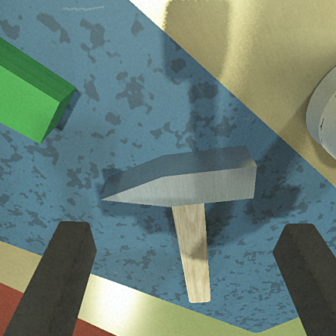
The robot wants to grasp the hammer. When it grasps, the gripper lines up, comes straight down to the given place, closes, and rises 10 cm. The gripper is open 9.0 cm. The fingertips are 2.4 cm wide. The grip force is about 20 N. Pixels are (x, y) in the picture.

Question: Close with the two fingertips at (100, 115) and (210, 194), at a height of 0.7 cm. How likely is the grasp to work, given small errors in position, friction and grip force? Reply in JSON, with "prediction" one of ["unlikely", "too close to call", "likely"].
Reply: {"prediction": "too close to call"}
